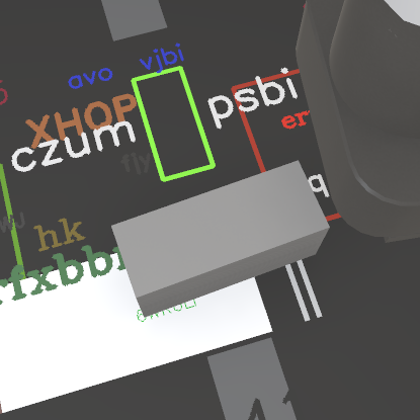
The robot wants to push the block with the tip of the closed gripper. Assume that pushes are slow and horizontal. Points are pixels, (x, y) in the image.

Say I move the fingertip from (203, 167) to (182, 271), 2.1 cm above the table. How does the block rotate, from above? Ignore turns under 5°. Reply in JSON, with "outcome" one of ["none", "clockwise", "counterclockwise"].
{"outcome": "counterclockwise"}
